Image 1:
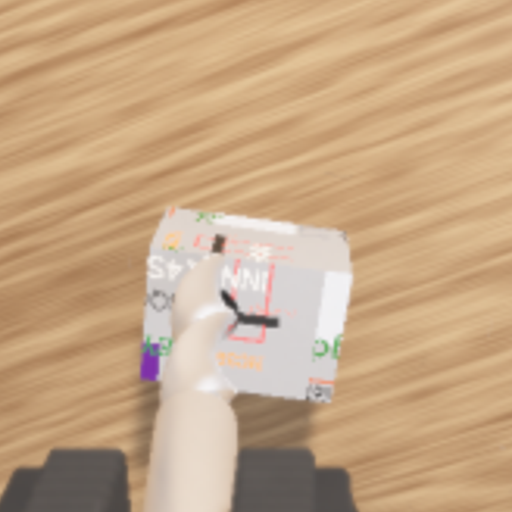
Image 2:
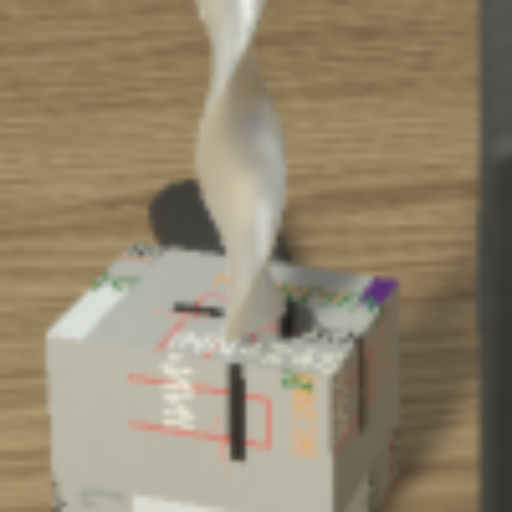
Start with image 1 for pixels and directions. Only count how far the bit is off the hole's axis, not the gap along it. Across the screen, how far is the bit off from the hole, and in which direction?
2 mm to the left

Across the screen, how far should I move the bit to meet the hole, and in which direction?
2 mm to the right

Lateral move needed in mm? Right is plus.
2 mm

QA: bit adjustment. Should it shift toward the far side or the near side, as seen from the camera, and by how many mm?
Far side, 8 mm

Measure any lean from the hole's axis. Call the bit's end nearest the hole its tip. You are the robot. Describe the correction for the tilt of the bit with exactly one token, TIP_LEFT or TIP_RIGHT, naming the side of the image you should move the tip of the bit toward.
TIP_RIGHT

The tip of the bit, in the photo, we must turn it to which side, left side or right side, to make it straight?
right

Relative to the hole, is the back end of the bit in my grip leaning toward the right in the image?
Yes
